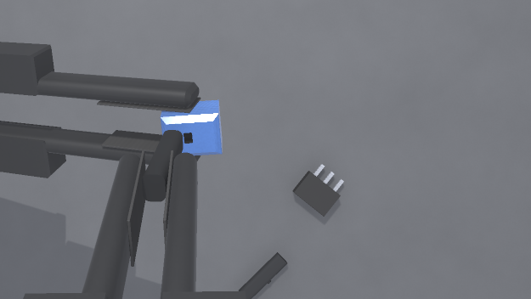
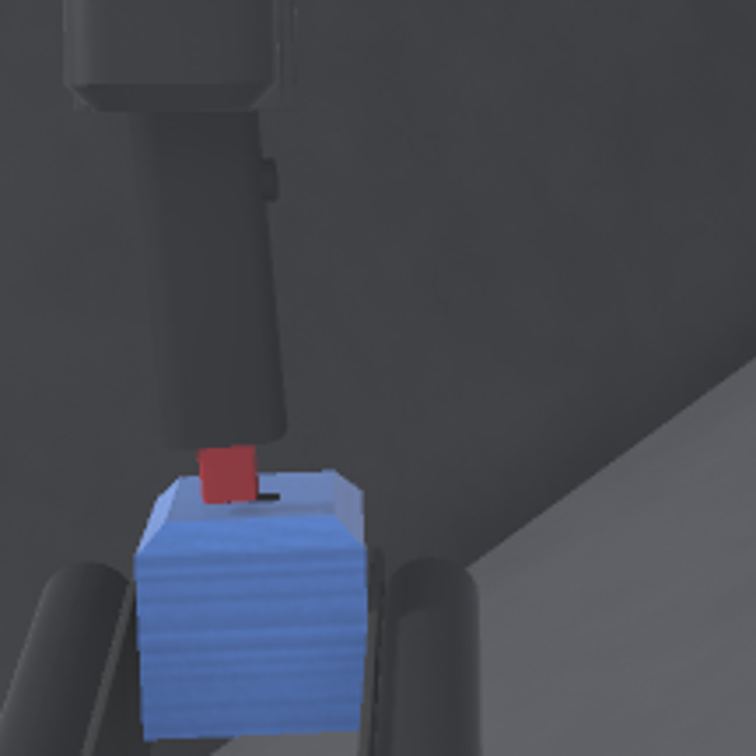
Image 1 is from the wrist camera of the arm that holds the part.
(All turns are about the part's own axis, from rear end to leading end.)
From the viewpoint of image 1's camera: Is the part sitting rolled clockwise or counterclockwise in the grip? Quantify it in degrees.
0°

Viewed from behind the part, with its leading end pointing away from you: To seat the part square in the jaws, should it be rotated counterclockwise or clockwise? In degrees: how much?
0°
